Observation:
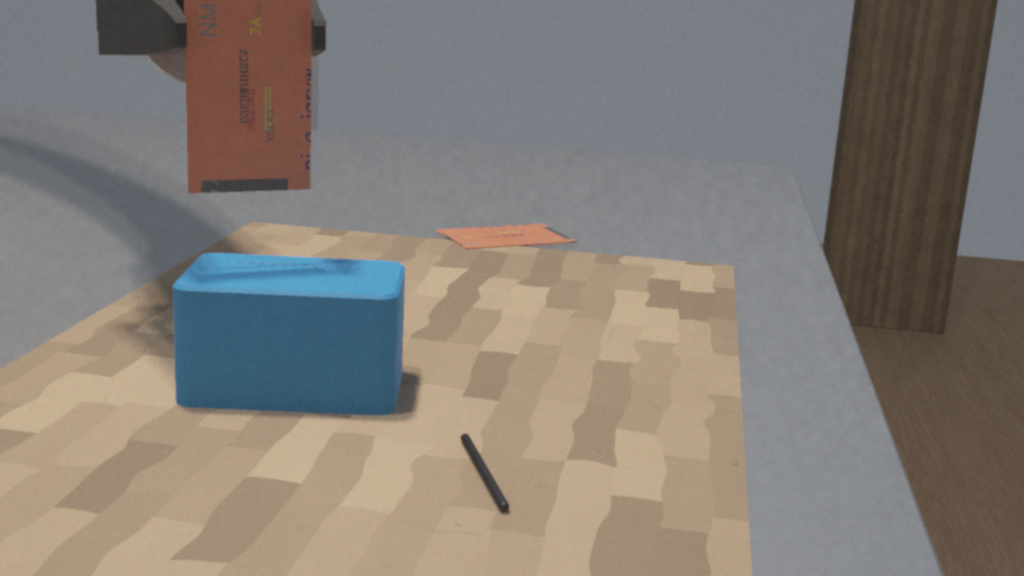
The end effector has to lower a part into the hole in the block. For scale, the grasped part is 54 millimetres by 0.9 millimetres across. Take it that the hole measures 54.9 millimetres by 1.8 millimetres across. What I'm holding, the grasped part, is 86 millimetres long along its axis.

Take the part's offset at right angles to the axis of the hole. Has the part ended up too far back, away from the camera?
No
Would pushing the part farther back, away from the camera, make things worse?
No
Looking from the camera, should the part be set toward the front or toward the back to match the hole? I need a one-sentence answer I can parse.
It should be set toward the back.
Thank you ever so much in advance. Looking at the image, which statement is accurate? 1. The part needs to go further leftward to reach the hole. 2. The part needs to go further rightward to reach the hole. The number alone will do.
2
